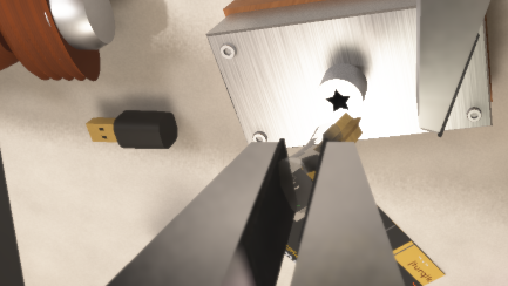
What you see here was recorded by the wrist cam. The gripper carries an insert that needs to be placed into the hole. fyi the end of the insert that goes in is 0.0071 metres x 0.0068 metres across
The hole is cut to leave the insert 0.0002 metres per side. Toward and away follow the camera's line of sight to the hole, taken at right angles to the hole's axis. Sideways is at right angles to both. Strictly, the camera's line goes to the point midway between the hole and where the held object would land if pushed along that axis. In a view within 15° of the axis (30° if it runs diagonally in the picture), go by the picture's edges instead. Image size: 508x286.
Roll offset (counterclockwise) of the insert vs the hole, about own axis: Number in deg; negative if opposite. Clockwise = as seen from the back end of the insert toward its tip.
13

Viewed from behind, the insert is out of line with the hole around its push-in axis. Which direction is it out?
Counterclockwise

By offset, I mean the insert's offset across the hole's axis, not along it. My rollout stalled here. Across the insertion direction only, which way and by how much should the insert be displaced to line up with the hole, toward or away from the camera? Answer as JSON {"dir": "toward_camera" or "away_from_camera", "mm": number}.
{"dir": "away_from_camera", "mm": 3}

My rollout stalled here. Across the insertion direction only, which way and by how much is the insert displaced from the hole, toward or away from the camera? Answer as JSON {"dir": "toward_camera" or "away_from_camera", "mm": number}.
{"dir": "toward_camera", "mm": 3}

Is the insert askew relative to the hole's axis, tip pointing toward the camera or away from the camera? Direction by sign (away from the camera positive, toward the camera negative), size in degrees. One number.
11

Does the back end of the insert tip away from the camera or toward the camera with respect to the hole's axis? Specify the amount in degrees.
toward, 11 deg

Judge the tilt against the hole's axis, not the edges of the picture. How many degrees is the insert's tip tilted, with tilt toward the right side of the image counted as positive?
9°

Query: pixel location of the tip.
(351, 124)

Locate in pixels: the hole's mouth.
(338, 101)

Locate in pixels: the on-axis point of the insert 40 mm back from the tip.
(298, 184)

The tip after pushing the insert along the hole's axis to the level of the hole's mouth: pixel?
(359, 99)

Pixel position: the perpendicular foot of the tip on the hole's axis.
(329, 126)
